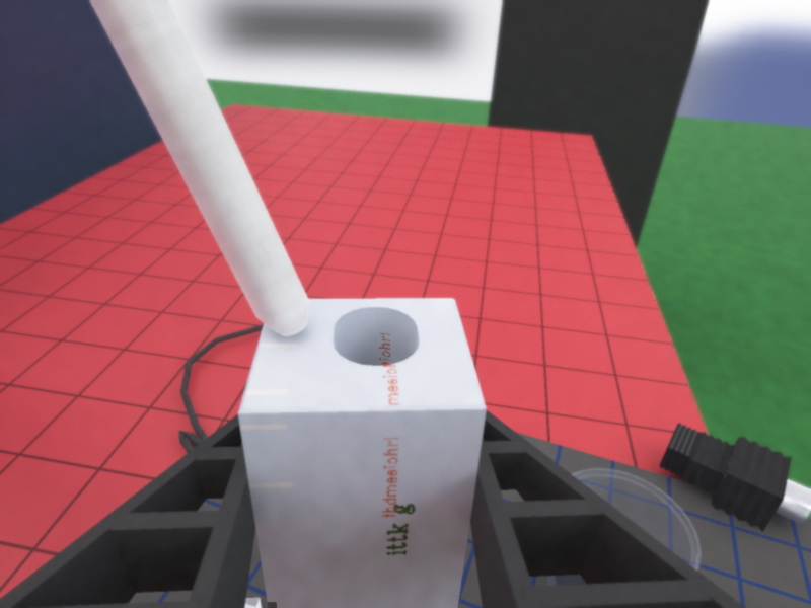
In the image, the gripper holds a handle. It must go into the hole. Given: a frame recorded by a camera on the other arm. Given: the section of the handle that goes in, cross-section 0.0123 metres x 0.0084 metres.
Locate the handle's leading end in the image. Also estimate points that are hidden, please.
[291, 326]

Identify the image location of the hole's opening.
[376, 333]

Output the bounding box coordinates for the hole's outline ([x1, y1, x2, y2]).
[332, 306, 419, 365]

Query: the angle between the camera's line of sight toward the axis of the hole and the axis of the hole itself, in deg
56°

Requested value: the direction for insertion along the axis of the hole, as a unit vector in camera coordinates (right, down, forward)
[-0.04, 0.86, 0.51]

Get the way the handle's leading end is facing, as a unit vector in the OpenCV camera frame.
[0.31, 0.83, 0.46]

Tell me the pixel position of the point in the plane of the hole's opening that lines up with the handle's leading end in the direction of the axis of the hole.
[291, 332]

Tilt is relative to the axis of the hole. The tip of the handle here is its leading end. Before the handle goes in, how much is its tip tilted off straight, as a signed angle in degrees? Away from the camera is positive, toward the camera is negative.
-4°

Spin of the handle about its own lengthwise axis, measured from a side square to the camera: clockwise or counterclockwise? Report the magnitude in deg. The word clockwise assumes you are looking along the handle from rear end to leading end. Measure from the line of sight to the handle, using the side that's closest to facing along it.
Counterclockwise, 17°

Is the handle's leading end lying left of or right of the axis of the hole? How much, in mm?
Left, 15.5 mm

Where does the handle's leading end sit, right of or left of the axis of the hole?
Left

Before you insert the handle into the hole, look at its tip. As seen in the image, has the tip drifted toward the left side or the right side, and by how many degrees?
The right side, 20 degrees

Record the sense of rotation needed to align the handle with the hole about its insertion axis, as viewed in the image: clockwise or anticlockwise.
clockwise

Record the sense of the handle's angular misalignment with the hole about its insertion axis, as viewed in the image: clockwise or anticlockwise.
anticlockwise

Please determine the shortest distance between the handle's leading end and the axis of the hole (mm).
15.6 mm
